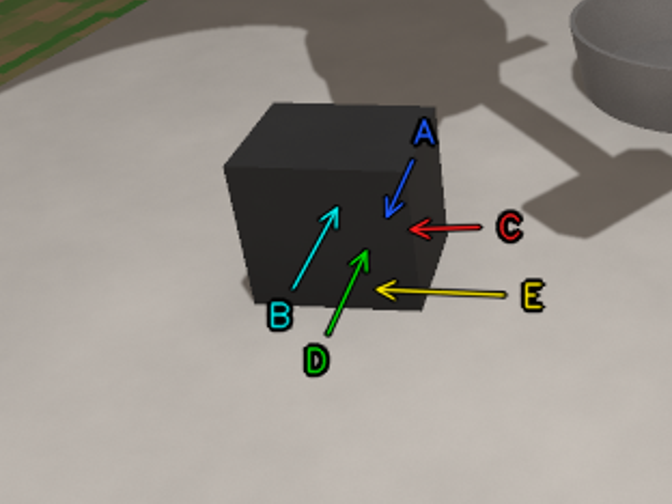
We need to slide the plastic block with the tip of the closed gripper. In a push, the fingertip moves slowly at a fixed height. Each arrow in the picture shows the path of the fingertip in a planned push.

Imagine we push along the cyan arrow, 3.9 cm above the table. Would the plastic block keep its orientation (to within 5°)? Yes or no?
Yes
